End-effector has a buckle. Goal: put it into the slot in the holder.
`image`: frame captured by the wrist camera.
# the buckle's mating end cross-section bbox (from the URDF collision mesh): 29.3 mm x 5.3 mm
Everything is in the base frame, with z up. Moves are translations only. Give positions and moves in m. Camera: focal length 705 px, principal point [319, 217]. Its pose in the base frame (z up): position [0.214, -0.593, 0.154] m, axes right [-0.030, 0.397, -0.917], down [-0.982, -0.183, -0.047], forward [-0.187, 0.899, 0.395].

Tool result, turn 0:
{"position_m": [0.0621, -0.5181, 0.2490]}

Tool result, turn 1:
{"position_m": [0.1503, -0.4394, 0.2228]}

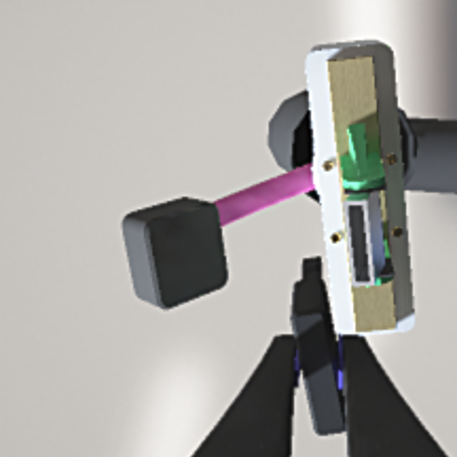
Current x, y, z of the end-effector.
[0.1503, -0.4394, 0.2228]

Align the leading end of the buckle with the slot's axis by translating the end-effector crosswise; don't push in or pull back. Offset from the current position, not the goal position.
[-0.0032, 0.0001, 0.0012]

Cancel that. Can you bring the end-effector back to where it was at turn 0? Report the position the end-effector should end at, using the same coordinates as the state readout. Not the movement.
[0.0621, -0.5181, 0.2490]
